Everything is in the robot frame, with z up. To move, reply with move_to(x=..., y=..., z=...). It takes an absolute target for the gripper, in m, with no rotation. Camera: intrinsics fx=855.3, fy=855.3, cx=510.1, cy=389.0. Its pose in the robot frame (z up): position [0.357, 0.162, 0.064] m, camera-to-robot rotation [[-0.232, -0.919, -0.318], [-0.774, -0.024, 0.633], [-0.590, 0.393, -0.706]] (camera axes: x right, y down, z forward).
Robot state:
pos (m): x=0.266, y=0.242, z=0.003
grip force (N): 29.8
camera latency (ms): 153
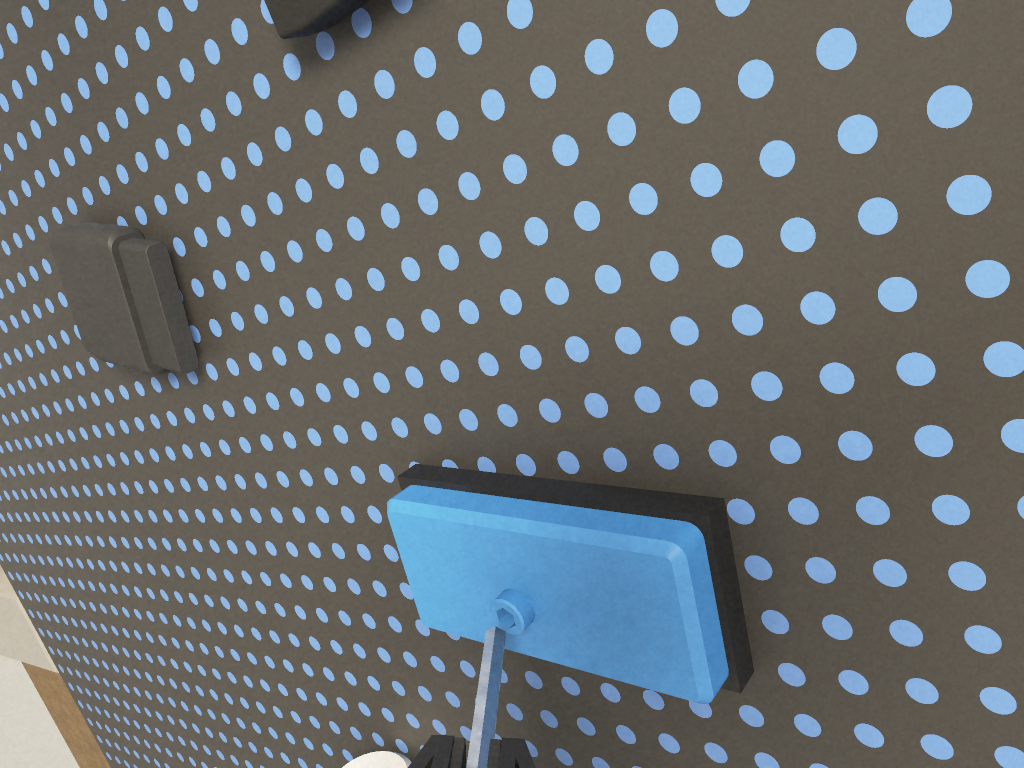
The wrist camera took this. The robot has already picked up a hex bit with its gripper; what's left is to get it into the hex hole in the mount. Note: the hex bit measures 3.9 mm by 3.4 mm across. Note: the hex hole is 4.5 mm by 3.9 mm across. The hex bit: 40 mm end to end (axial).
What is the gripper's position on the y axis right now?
0.242

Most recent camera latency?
153 ms
